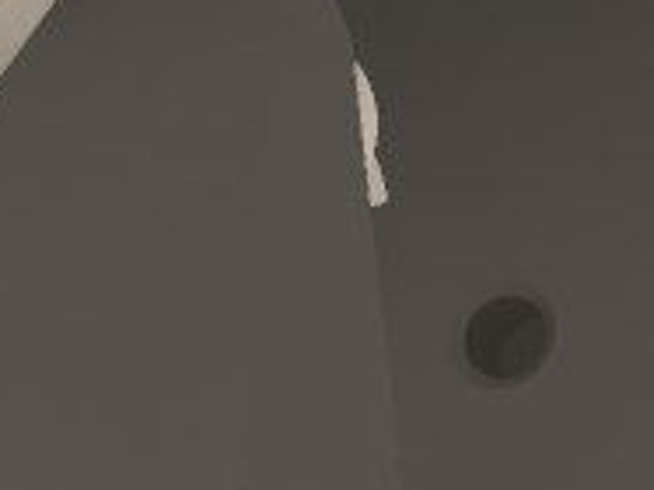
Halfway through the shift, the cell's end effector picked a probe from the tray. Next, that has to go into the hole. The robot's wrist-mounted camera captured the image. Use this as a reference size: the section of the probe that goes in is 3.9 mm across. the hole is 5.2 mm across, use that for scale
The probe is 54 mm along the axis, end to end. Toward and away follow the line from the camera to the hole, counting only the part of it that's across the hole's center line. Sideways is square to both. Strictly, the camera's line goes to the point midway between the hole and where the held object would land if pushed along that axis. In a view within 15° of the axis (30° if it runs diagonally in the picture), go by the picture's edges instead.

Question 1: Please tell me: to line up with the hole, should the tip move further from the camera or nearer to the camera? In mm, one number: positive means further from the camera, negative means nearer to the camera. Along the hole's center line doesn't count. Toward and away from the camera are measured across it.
-2

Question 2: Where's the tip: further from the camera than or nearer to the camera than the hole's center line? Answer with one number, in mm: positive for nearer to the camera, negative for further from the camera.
-2

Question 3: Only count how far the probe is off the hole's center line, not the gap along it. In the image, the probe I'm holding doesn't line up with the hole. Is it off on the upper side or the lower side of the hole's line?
upper

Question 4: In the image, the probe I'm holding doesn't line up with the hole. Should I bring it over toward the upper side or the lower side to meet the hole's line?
lower

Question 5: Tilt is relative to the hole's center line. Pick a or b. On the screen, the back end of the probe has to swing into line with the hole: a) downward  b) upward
b

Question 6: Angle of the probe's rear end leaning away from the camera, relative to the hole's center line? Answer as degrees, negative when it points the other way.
-5.7

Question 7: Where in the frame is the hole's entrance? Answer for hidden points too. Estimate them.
[500, 334]

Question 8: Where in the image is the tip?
[382, 198]

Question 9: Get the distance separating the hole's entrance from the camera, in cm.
16.8 cm

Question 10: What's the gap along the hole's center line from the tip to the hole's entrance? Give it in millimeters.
18 mm

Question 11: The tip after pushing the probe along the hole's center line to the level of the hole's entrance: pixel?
[505, 274]
